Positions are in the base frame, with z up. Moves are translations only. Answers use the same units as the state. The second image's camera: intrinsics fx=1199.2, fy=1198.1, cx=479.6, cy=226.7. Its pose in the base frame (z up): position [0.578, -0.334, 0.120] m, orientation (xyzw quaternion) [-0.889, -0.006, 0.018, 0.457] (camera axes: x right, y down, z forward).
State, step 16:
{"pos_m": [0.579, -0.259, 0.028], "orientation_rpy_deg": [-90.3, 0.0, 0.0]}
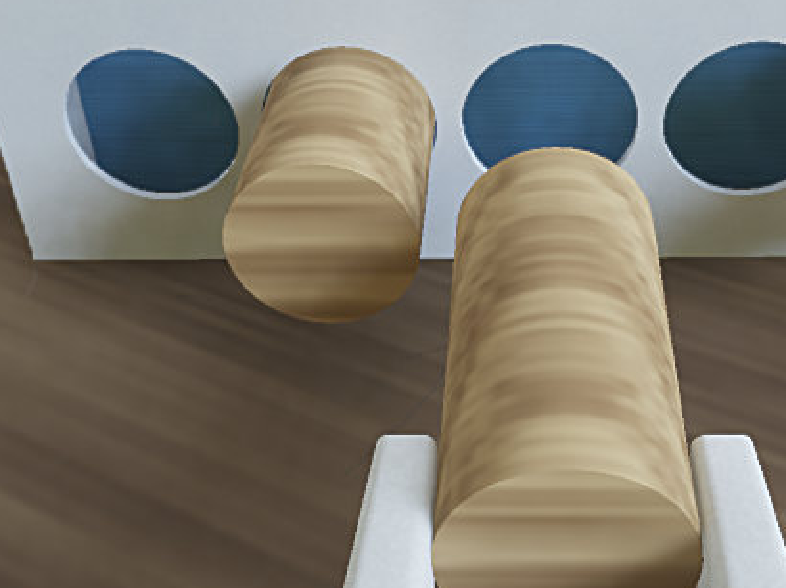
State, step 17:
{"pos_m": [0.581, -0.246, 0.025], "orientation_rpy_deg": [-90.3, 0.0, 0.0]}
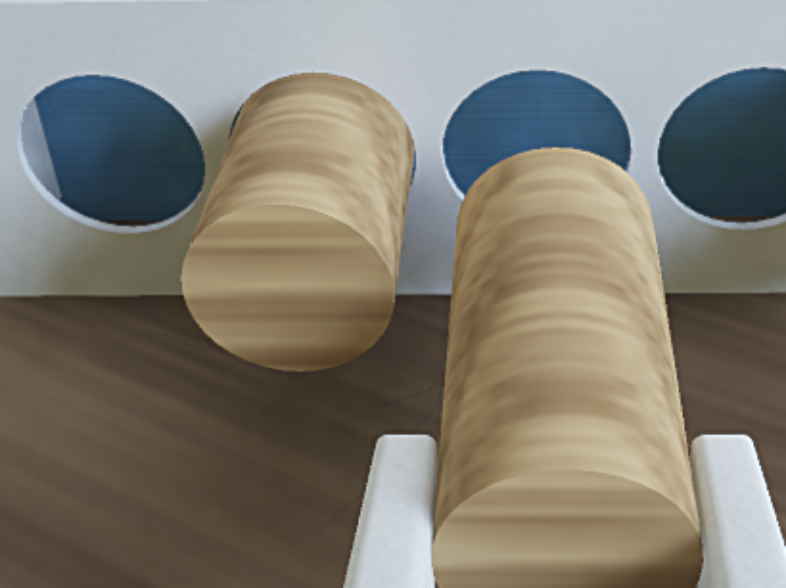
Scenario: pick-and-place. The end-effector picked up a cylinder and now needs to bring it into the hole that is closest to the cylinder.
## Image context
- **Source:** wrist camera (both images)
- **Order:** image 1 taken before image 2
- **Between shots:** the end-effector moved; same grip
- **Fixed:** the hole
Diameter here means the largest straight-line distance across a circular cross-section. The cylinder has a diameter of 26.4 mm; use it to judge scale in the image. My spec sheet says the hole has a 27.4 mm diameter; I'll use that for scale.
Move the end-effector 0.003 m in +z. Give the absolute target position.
[0.581, -0.246, 0.028]

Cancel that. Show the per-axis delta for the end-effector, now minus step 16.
[0.002, 0.013, -0.003]
